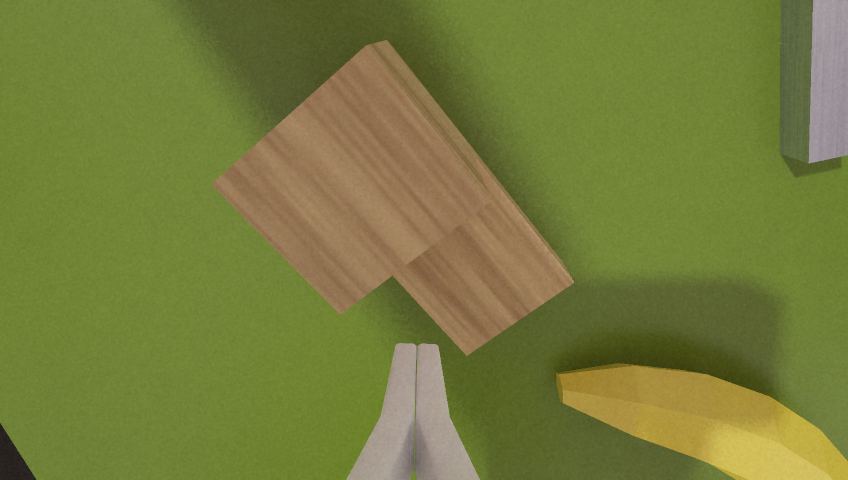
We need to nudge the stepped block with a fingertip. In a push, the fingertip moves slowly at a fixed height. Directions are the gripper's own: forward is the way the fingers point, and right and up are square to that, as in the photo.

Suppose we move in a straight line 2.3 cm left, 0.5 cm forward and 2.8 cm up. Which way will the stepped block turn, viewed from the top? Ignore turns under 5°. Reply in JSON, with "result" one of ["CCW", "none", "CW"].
{"result": "CW"}

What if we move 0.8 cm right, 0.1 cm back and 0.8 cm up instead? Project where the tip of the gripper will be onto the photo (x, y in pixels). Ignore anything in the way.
(448, 353)

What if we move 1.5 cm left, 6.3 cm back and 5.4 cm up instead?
(266, 434)

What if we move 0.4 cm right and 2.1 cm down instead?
(431, 431)

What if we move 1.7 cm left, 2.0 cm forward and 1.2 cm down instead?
(359, 353)

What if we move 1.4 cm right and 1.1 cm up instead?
(477, 341)

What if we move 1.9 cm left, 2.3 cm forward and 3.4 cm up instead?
(346, 210)

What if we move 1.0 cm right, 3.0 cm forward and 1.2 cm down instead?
(450, 331)
